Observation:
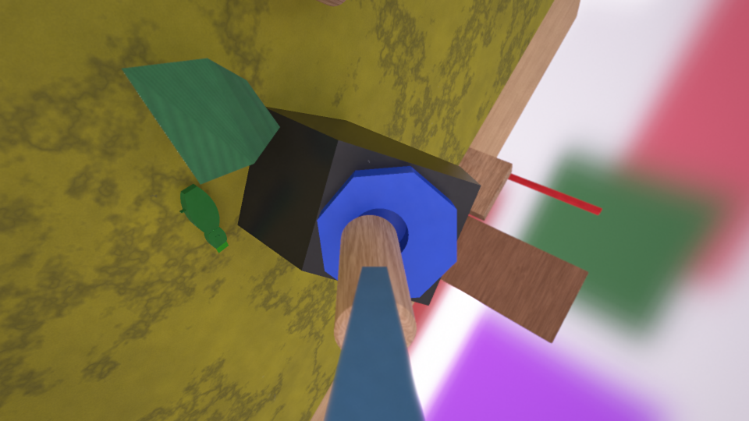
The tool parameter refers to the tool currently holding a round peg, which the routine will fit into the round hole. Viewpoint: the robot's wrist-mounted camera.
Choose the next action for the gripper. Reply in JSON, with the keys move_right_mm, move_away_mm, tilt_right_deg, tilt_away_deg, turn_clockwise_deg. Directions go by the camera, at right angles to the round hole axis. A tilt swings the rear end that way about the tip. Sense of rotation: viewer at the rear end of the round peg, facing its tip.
{"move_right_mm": 5.5, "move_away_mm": 0.4, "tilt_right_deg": -3, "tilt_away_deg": -7, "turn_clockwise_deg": 0}
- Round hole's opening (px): [379, 235]
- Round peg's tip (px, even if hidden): [369, 238]
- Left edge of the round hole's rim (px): [350, 235]
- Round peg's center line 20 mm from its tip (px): [370, 260]
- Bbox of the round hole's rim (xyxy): [350, 208, 408, 261]
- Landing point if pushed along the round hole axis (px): [369, 235]
